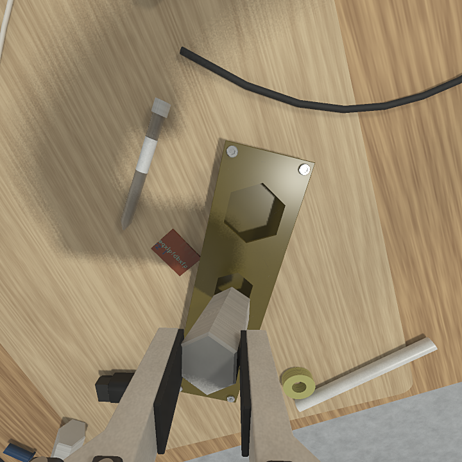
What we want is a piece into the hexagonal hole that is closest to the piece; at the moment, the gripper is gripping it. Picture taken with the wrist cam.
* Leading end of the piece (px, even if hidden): (231, 306)
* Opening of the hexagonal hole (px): (233, 290)
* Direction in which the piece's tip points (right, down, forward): [0.16, -0.08, 0.98]
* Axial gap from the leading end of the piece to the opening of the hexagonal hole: 20.9 mm
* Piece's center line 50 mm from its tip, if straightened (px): (228, 372)
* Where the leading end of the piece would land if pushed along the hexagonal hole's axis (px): (232, 289)

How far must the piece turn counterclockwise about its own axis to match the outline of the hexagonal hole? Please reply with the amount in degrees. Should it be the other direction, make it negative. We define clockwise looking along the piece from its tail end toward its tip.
-12

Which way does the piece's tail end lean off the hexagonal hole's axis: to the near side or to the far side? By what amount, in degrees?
Near side, 13°

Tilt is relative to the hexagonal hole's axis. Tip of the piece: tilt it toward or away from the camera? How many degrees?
Toward, 13°

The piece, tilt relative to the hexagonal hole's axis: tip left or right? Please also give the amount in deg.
Right, 8°

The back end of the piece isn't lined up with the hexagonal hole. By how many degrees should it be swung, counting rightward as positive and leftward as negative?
+8°
